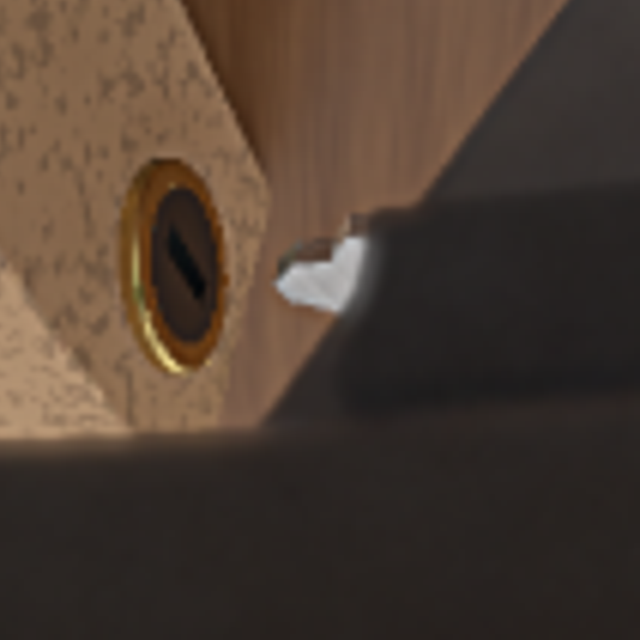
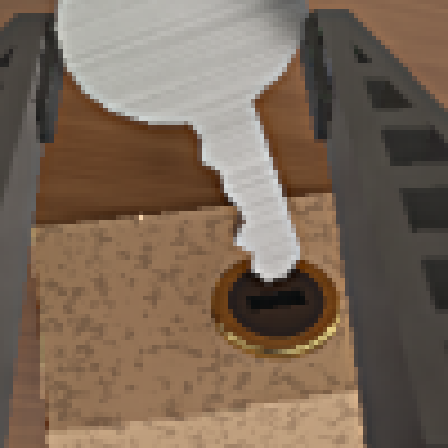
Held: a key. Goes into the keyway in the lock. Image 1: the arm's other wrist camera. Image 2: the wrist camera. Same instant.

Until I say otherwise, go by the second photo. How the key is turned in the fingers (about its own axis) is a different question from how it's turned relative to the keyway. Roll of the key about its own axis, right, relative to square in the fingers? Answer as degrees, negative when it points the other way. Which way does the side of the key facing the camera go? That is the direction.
10
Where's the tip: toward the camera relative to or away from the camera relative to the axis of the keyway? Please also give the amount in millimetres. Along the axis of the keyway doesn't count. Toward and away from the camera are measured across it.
toward, 4 mm
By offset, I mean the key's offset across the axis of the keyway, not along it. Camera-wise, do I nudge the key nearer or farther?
farther
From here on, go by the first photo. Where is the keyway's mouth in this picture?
(185, 265)
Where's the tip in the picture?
(285, 280)
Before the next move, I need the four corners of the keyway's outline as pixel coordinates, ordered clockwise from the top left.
(171, 221), (206, 282), (200, 307), (163, 247)
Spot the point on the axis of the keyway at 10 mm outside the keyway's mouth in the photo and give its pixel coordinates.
(286, 258)
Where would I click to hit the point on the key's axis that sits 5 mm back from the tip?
(333, 264)
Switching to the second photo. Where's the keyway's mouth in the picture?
(276, 300)
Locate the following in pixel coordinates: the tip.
(274, 270)
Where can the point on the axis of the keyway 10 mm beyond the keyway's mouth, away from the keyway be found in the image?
(281, 254)
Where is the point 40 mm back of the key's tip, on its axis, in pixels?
(192, 41)
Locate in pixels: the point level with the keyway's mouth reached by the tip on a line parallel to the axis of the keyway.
(269, 323)
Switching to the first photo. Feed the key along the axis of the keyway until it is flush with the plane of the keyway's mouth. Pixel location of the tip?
(167, 287)
